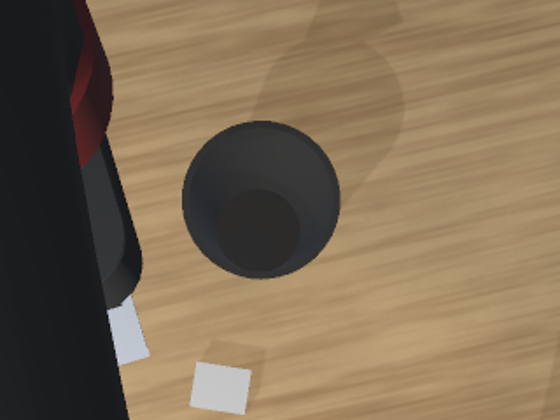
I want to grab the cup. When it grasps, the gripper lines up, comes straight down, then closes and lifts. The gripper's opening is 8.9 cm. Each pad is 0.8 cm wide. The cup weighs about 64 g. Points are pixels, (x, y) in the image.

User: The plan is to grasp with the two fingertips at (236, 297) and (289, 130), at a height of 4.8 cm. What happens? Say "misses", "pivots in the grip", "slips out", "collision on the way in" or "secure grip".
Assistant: secure grip
